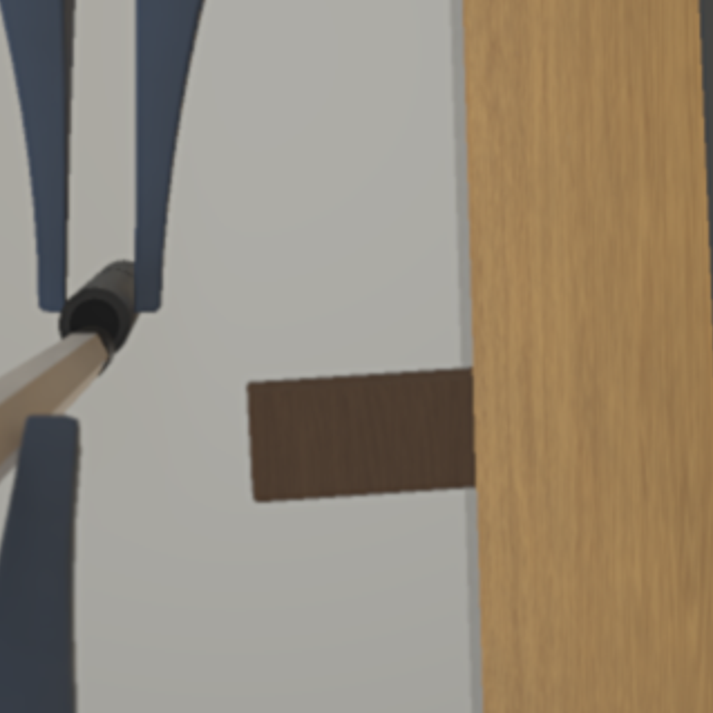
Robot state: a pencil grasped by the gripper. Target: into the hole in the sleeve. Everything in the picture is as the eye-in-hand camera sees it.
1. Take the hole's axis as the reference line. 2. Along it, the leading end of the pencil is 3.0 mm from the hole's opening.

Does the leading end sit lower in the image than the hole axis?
Yes

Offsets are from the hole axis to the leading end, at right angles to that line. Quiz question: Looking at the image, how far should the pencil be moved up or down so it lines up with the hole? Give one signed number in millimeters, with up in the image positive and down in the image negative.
+4.0 mm

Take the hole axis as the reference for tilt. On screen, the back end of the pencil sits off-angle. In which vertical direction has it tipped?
Up

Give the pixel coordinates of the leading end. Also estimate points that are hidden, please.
(92, 349)

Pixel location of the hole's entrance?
(94, 324)

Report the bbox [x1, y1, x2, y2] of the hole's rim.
[69, 298, 119, 349]

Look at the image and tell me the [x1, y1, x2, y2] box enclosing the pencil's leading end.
[74, 331, 109, 367]

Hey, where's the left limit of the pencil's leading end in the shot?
(74, 349)

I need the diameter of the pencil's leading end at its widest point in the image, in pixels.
36 px

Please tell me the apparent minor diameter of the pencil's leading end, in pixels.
35 px

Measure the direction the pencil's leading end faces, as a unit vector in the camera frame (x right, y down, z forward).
[-0.01, 0.15, 0.99]

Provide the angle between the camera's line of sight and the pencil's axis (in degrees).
6.6 degrees

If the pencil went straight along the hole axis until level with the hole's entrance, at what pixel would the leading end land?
(93, 347)

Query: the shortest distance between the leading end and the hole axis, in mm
4.0 mm
